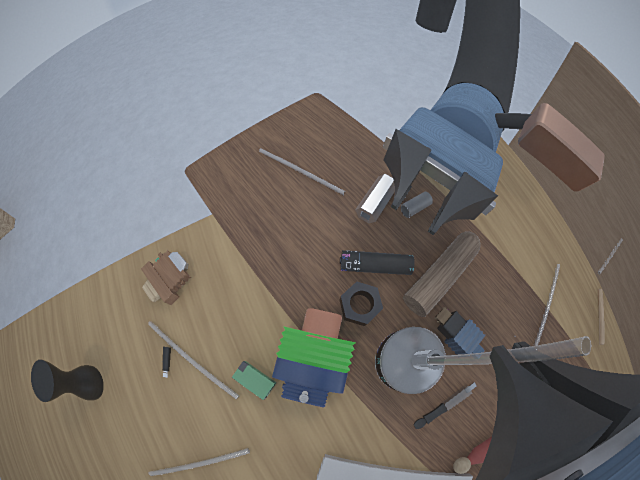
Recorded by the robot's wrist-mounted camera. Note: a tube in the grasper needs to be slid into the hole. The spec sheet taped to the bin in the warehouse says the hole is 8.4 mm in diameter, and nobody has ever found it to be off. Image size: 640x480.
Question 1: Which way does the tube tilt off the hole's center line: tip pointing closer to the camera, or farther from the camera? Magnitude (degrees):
1 degree closer
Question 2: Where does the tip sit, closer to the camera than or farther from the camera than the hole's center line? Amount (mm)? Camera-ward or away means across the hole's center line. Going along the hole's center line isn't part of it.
10.5 mm closer
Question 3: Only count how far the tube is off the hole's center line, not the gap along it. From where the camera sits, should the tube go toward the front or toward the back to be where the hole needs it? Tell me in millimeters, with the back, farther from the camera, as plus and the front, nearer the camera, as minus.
+10.5 mm
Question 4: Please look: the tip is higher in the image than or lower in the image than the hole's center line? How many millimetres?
0.5 mm lower
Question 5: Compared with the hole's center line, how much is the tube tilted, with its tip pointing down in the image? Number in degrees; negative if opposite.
0
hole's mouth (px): (435, 359)
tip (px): (430, 360)
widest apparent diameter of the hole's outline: 13 px
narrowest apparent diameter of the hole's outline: 12 px
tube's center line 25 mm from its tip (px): (449, 360)
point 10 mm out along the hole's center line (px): (441, 359)
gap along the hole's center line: 17.8 mm
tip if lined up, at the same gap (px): (446, 359)
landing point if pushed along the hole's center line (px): (420, 360)
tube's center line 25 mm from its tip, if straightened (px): (448, 359)
